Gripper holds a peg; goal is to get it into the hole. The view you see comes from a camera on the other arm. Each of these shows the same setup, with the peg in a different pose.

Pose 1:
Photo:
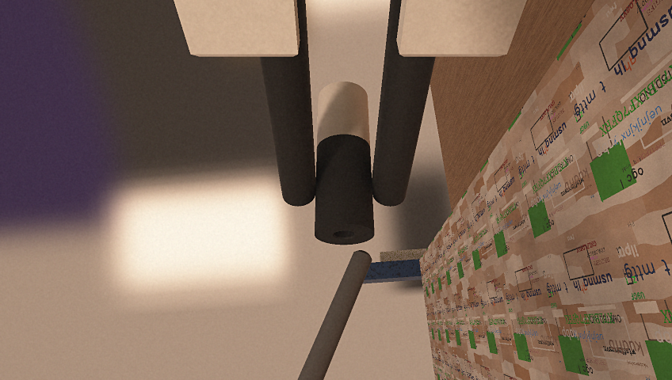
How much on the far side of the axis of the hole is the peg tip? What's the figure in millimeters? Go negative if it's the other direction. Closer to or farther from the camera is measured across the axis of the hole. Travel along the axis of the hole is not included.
-0.3

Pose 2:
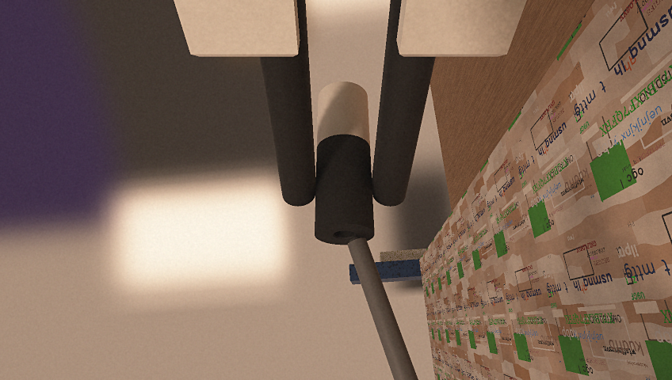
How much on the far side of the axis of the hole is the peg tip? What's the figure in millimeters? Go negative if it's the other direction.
0.5
